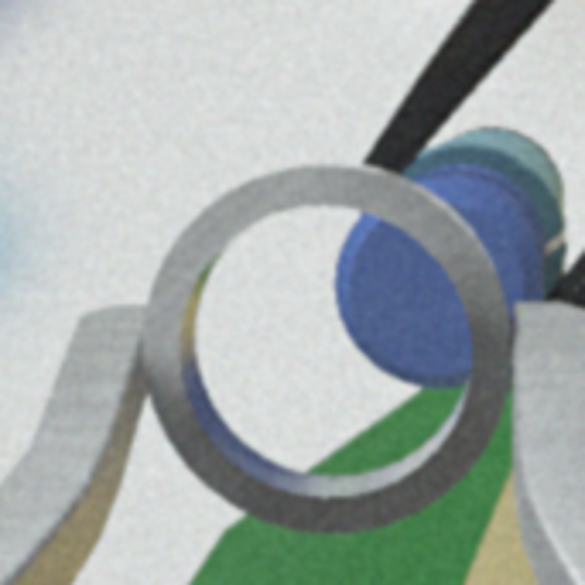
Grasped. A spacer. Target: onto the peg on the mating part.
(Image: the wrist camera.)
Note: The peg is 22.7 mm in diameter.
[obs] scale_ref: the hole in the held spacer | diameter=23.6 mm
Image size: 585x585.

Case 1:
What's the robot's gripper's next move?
Tilt the spacer's tail end 2.5° left, pivoting on its leading end. Move the spacer 6 mm right. Then push it straight on.
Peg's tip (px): (436, 289)
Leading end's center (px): (333, 341)
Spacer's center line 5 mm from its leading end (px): (325, 352)
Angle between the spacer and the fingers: 29.1°
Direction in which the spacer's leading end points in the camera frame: [0.00, -0.21, 0.98]
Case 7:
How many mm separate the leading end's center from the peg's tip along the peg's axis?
Hard to tell from nearly end-on: about 26 to 41 mm. A side view would settle it.
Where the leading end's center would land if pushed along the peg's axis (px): (381, 287)
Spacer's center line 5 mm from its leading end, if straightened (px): (322, 352)
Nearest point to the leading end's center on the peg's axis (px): (402, 343)
